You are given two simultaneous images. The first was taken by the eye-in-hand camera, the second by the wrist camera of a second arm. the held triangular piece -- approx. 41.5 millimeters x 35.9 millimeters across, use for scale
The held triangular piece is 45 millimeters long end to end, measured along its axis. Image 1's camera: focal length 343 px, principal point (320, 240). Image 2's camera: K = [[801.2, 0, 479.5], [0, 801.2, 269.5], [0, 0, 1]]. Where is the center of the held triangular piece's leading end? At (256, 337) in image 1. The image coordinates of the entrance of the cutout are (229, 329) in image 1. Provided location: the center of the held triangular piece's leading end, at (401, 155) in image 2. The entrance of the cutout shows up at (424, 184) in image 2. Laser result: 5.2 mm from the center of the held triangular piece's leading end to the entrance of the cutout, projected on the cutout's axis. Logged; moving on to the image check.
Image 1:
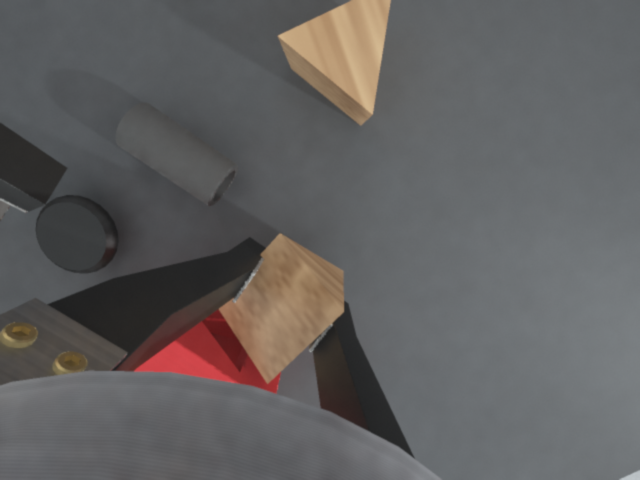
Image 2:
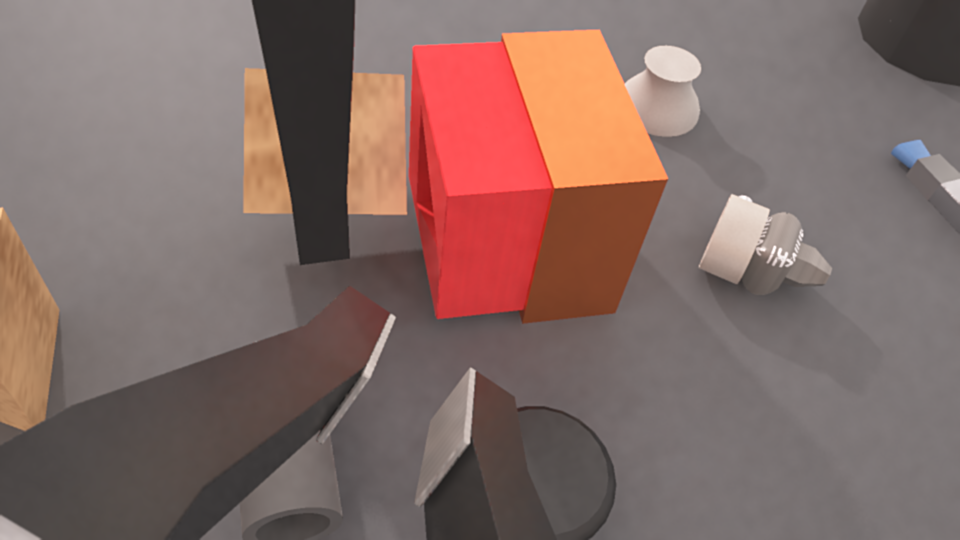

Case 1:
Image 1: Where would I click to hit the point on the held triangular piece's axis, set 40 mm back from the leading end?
(315, 277)
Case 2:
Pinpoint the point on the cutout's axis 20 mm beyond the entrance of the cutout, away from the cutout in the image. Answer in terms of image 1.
(255, 297)
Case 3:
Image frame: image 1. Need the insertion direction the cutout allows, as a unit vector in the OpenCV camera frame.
[-0.62, 0.76, 0.20]
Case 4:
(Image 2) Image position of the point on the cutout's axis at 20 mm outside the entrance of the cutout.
(356, 189)
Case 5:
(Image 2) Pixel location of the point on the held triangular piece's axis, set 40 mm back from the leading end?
(264, 152)
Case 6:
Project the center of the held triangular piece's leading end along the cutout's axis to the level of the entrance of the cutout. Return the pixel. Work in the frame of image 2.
(418, 154)
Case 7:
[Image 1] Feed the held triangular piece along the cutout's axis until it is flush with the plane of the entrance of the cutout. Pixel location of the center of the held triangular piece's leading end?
(250, 345)
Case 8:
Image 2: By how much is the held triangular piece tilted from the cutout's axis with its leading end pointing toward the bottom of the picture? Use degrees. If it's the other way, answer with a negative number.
5
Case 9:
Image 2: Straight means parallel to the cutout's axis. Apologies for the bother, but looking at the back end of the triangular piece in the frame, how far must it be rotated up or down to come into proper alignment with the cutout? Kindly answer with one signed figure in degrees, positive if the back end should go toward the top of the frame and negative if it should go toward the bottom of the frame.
-5°
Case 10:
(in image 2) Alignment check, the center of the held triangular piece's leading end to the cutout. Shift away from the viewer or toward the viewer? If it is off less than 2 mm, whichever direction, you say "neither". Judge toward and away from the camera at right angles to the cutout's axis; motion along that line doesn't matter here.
Toward
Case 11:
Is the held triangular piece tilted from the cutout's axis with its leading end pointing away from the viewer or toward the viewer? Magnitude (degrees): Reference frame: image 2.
Toward, 1°
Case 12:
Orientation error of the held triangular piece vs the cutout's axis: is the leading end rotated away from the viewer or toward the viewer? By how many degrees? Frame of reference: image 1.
Away, 3°
